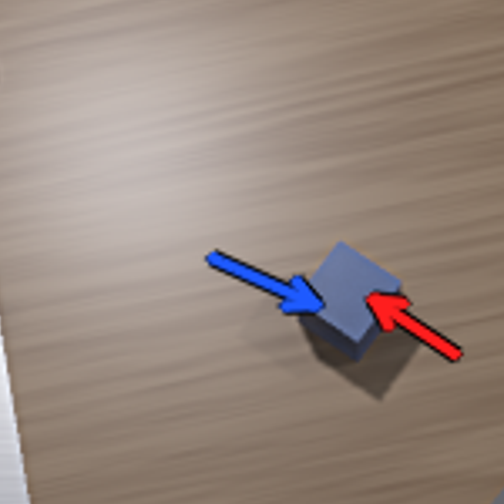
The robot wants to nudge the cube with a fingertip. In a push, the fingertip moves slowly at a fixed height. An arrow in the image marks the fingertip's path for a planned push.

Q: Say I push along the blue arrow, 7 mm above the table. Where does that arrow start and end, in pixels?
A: From [213, 258] to [315, 304]

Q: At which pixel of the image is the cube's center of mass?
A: [348, 302]

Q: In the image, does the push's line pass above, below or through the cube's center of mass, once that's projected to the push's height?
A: Below it

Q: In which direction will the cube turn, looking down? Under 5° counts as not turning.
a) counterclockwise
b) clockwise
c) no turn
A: a
